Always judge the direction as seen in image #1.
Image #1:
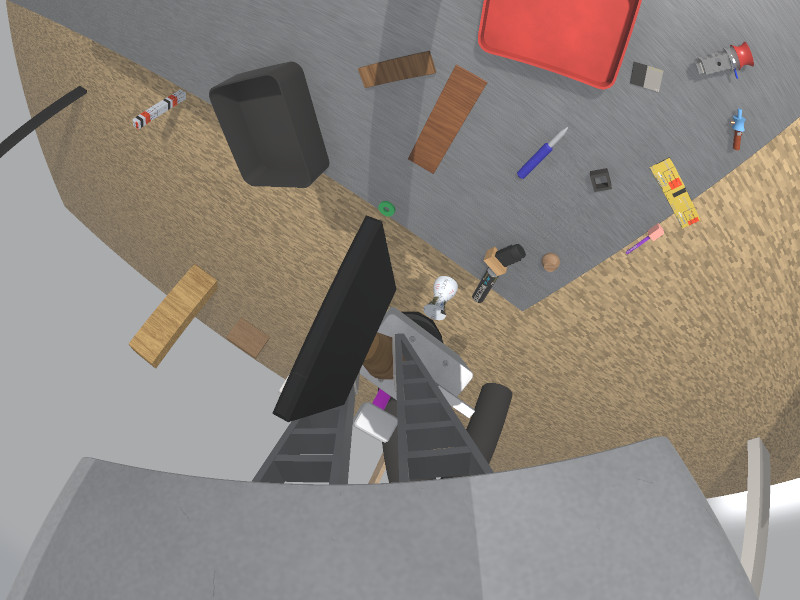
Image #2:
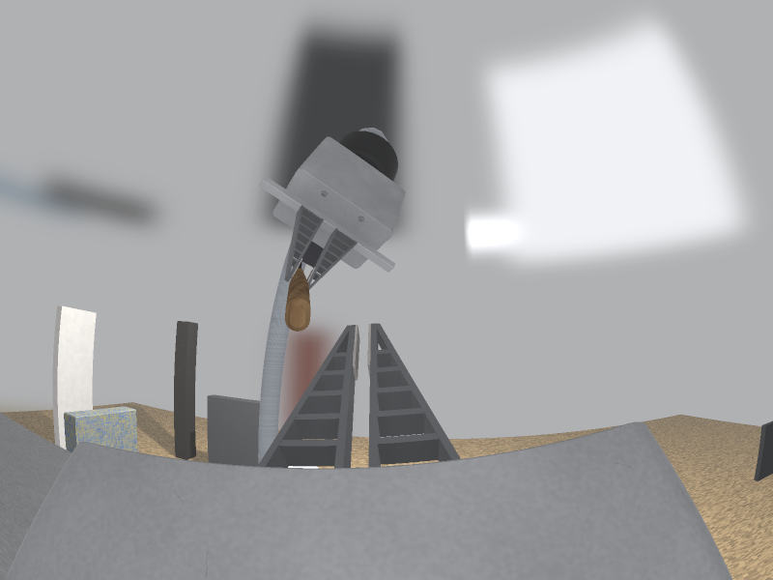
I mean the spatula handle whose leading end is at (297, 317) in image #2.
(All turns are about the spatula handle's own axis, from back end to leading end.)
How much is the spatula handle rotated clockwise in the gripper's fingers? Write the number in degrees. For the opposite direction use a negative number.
28
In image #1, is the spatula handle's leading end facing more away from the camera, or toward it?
away
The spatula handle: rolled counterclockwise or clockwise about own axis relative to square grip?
clockwise
